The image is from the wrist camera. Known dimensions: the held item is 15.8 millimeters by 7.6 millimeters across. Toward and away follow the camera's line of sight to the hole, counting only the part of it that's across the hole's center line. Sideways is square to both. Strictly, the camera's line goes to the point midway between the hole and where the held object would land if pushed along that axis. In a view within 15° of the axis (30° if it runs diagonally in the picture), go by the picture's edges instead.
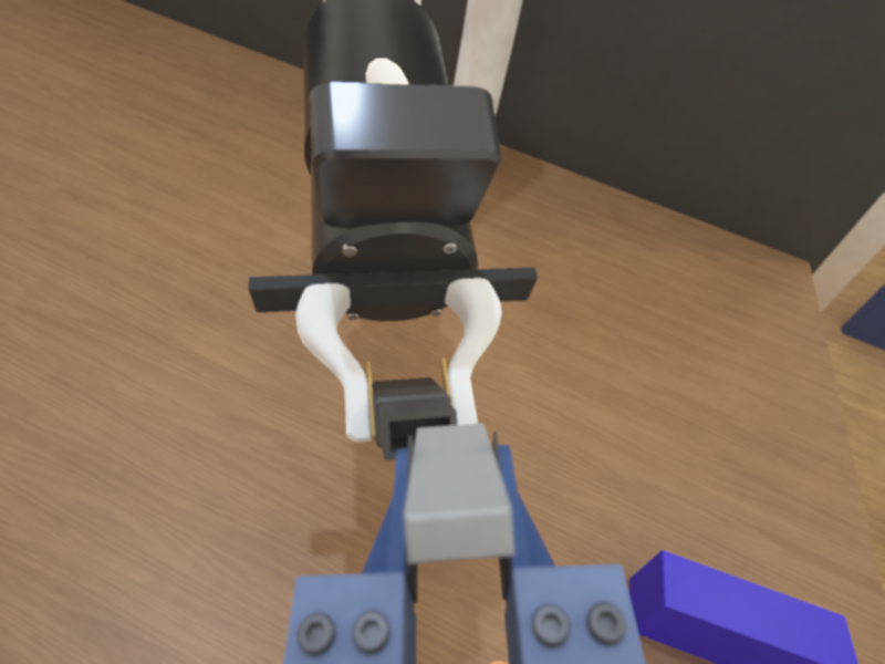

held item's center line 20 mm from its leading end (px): (453, 468)
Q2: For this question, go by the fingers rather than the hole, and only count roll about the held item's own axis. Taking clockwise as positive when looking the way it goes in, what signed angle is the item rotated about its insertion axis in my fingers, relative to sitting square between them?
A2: -2.0°
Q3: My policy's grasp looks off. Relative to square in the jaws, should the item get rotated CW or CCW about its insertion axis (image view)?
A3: CW
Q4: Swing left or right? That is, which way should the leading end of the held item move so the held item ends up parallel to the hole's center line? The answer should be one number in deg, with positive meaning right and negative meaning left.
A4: -8.6
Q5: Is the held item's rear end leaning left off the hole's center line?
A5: yes
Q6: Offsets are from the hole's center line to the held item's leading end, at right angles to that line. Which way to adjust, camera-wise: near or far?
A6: Far.
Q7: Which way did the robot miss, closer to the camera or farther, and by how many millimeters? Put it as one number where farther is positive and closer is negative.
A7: -2 mm
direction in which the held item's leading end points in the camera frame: [-0.01, -0.08, 1.00]
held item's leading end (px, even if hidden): (451, 440)
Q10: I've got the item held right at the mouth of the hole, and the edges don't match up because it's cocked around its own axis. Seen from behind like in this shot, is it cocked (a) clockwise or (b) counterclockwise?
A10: b
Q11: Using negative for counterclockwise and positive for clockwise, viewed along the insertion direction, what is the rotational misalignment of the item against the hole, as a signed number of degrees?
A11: -2.2°
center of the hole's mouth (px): (420, 434)
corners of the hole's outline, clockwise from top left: (389, 421), (450, 416), (451, 447), (390, 453)
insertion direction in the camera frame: [-0.17, -0.07, 0.98]
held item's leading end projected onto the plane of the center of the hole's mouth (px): (436, 418)
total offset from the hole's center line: 6 mm
